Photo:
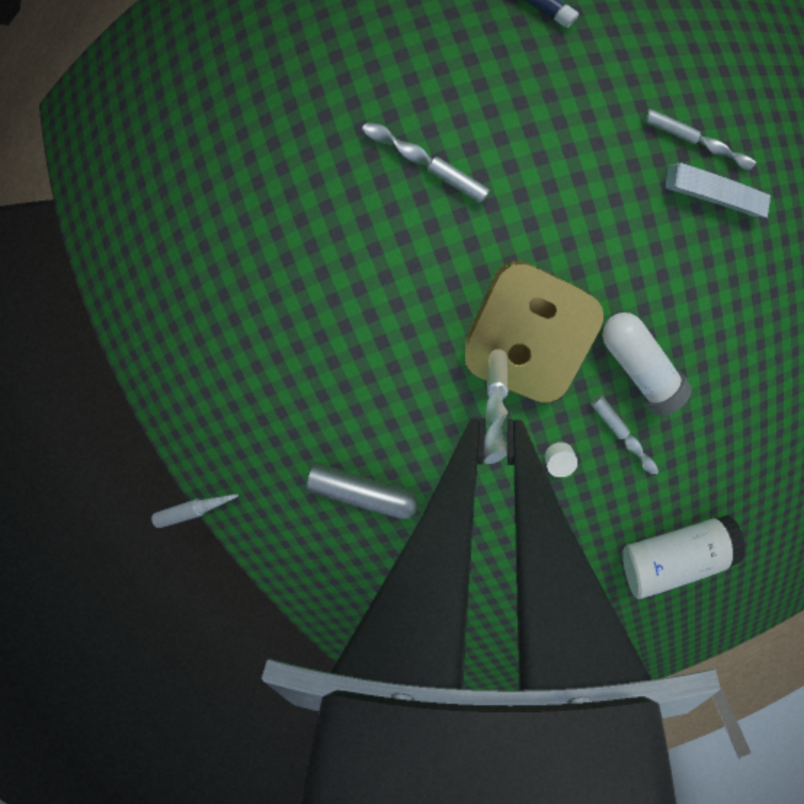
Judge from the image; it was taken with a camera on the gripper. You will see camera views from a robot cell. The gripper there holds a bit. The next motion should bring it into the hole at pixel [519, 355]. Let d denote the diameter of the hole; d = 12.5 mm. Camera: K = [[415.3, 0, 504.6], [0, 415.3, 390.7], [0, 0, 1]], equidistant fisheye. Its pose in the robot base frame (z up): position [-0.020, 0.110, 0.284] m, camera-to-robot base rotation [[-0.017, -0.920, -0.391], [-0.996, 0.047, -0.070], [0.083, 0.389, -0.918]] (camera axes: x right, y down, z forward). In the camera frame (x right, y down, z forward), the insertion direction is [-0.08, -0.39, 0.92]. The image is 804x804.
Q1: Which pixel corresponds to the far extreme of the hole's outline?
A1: [522, 365]

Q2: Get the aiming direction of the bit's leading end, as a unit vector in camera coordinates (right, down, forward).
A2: [0.00, -0.53, 0.85]

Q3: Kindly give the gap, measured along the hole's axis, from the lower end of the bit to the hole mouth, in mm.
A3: 10 mm

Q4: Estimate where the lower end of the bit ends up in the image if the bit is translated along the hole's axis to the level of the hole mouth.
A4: [496, 351]

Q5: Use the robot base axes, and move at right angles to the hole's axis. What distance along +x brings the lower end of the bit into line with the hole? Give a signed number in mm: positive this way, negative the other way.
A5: -3

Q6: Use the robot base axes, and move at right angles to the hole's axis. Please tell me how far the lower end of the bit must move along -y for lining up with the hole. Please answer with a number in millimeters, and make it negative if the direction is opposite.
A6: 12

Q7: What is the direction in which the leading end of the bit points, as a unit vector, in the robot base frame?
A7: [0.16, -0.08, -0.98]

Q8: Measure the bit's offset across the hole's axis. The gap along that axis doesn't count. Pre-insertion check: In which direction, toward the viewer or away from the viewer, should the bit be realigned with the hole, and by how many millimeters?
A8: Away from the viewer, 6 mm

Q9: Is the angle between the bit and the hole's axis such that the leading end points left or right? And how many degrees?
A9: Right, 6.8°

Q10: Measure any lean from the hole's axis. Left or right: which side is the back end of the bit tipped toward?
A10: Left

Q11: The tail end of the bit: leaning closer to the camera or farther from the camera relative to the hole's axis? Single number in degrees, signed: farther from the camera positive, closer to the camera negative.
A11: 7.5

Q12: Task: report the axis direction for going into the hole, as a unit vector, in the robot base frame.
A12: [0.00, 0.00, -1.00]

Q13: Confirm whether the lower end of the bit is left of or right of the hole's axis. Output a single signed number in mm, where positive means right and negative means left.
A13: -11

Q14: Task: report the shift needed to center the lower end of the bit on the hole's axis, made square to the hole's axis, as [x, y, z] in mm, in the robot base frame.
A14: [-2.9, -12.5, 0.0]
